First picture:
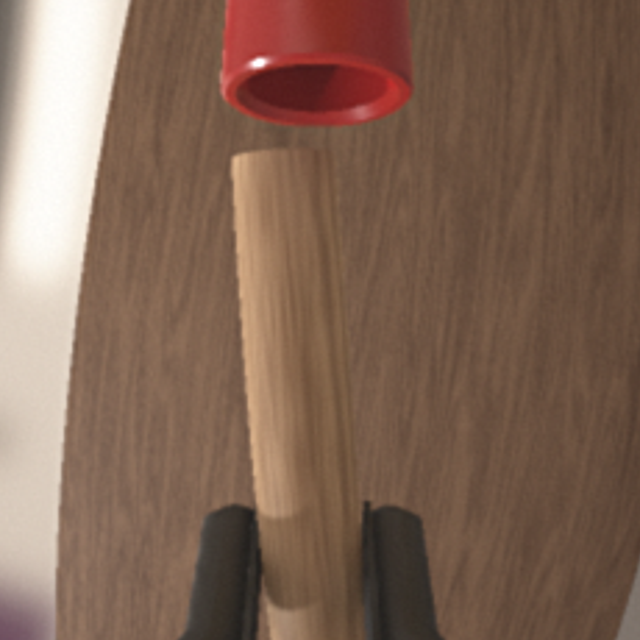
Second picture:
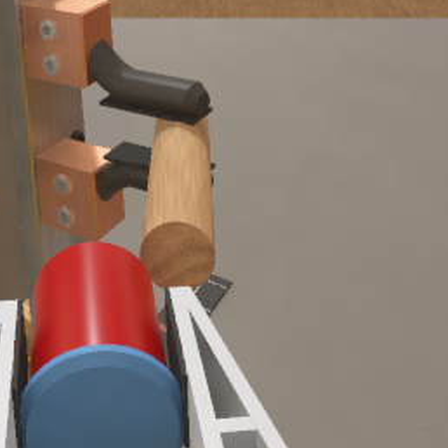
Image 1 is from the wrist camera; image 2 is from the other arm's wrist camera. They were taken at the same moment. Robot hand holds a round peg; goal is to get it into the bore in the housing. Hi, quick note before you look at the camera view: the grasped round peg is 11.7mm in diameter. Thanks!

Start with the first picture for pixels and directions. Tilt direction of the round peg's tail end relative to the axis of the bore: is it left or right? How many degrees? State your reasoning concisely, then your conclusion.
Tip at (283, 156)
50 mm back along its center line: (313, 572)
If it were straight, that would be at (279, 599)
The difference has a component of 34.6 px right
At about 9.01 px/mm, that's 34.6 / 9.01 = 3.8 mm
Its tail end leans asin(3.8 / 50) = 4° that way, so its tip points left
Answer: 4 degrees right

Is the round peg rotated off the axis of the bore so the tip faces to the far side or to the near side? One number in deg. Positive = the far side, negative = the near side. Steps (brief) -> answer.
If it were straight, the round peg would be seen about 74° from end-on
It's seen about 82° from end-on
Its tail end leans 82 - 74 = 8° to the far side, so its tip points to the near side
Answer: -8

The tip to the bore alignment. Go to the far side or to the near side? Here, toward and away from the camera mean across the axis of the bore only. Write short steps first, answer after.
The first picture: tip at (283, 156), bore at (317, 97)
The second picture: tip at (177, 256), bore at (93, 293)
Let g be the gap along the axis, d the offset away from the first picture's camera, and s the offset to the right in the first picture
s ≈ -3.4 mm
In the first picture it looks 6.6 mm out along the axis: 0.93 g + 0.37 d + 0.01 s = 6.6
In the second picture it looks 13.3 mm across the axis (right is positive): 1.0 d + 0.04 s = 13.3
Solving: g = 1.8 mm, d = 13.4 mm
Answer: near side
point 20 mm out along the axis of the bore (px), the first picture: (316, 313)
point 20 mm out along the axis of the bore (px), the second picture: (88, 223)
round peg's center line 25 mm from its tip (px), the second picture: (179, 186)
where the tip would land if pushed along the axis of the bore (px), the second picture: (179, 264)
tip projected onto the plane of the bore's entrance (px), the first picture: (284, 140)

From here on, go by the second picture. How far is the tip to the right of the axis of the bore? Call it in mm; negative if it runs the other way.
13.6

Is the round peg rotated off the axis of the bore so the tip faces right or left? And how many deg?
8 degrees left

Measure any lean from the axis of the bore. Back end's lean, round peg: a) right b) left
a
